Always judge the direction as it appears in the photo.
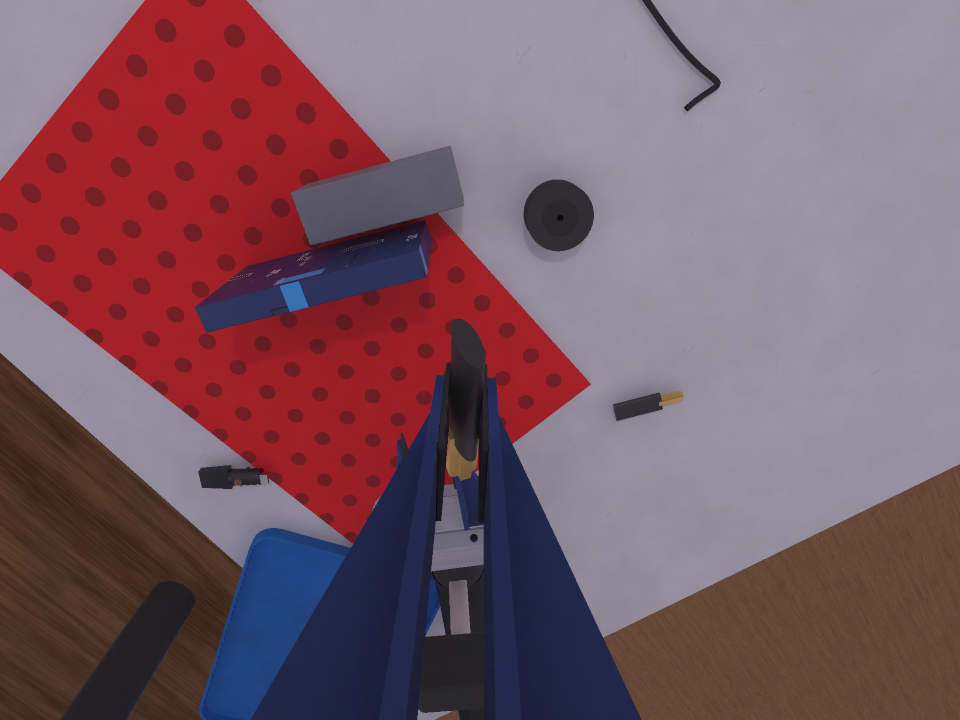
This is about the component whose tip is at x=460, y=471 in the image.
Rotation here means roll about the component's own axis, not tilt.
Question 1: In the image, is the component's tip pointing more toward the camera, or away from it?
Away
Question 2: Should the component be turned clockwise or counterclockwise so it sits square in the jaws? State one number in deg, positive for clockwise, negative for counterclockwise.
21
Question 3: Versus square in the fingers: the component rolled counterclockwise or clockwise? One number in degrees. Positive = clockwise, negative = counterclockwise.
-21
